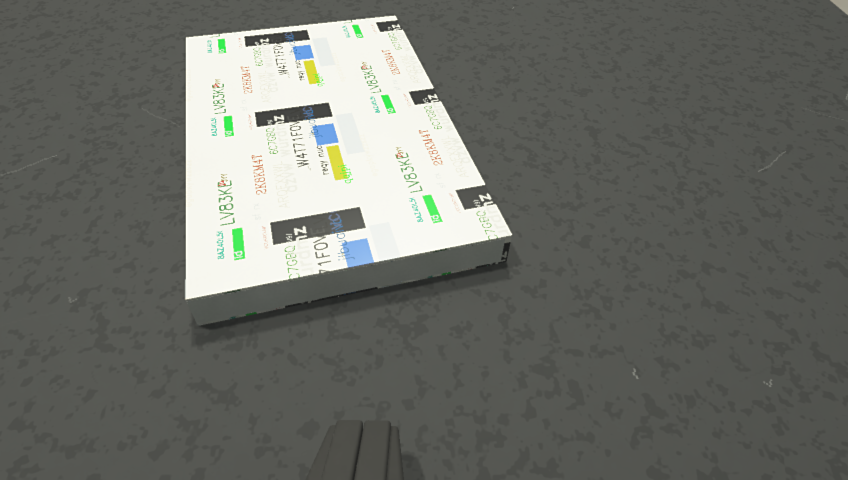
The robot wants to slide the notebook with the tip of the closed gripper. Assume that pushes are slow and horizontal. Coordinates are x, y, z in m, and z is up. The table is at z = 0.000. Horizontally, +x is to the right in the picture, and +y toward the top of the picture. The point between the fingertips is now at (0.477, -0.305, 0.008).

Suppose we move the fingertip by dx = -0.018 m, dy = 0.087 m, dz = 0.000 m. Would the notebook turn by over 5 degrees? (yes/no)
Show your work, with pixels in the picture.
The push goes from (363, 450) to (328, 183).
In the picture, it goes mostly up.
The center of mass is at (321, 132). Projected to the push's height, it's at (320, 128).
The push's line passes through the center of mass.
Pushing up, through the center of mass, slides it with almost no turn.
Answer: no
